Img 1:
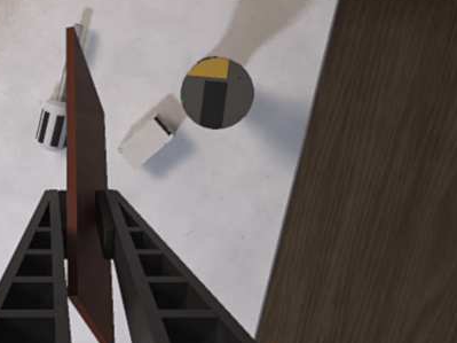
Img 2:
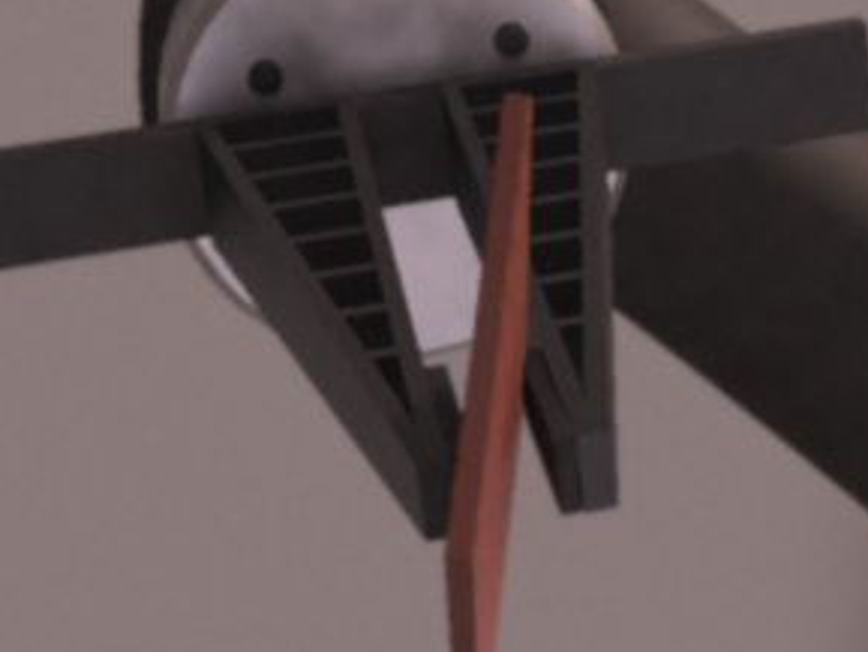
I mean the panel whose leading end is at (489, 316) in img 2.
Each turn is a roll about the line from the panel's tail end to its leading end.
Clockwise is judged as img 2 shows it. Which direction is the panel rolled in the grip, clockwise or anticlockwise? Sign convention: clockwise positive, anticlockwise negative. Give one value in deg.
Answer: +17

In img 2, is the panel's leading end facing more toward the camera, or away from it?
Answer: Toward

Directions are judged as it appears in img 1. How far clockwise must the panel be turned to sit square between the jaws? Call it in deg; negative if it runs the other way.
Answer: +17

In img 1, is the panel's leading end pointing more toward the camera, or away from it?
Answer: Away

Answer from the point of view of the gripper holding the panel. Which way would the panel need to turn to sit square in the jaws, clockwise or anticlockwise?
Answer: Clockwise
